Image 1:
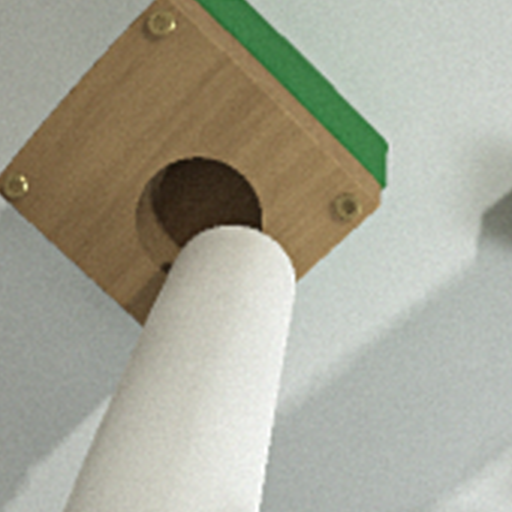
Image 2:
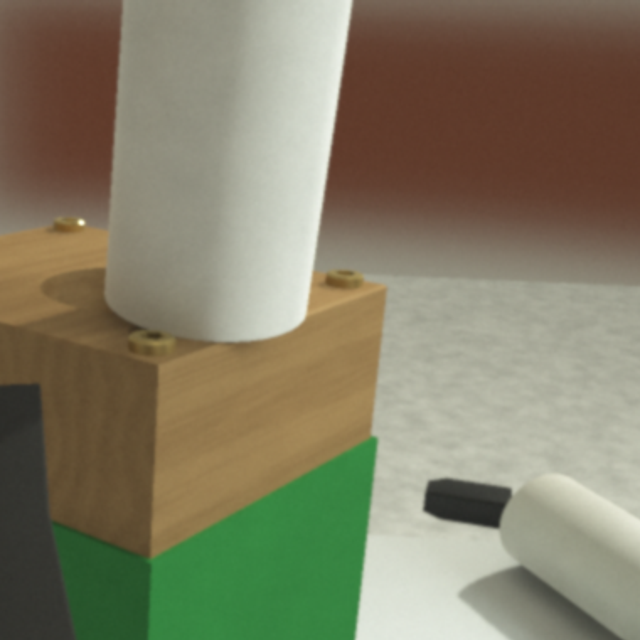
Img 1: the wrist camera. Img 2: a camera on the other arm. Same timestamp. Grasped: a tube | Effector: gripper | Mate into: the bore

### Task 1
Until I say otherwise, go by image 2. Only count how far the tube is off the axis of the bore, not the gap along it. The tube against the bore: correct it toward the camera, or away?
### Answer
away

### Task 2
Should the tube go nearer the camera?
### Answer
No

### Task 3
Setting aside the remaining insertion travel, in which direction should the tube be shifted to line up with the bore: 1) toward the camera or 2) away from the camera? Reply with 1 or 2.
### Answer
2

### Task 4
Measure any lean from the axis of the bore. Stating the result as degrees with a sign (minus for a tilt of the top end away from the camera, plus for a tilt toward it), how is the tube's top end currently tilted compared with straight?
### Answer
+7°

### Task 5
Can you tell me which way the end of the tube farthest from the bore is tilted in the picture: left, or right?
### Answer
Right

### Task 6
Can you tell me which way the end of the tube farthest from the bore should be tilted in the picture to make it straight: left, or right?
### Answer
Left

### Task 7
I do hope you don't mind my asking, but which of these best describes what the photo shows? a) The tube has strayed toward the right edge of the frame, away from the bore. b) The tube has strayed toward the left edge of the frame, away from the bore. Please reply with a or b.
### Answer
a
